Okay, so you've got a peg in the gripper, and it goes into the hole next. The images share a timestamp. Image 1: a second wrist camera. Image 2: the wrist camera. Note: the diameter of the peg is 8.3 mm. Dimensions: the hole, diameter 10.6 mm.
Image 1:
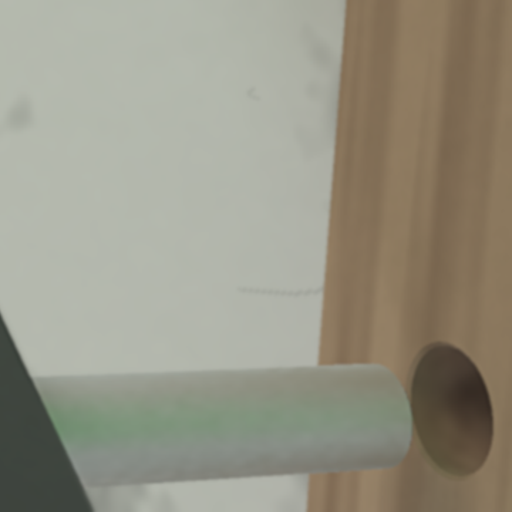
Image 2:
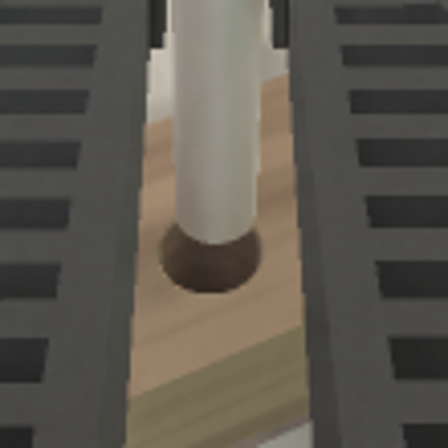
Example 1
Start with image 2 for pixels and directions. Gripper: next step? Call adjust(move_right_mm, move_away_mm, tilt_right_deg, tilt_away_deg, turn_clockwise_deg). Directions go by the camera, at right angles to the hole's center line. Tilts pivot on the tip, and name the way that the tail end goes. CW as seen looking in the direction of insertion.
adjust(-0.6, 0.7, 0, 0, 0)
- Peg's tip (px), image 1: [383, 415]
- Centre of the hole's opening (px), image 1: [447, 410]
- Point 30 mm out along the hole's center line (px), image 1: [127, 428]
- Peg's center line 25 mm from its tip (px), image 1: [110, 429]
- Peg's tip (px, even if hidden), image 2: [215, 213]
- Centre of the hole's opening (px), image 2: [210, 250]
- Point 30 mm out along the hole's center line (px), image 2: [208, 51]
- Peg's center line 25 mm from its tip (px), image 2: [217, 41]
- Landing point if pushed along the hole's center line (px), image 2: [215, 255]
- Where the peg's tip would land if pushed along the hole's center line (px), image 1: [454, 411]
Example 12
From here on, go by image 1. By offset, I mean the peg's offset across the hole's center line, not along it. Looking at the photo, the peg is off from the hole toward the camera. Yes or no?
Yes
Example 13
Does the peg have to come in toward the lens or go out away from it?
out
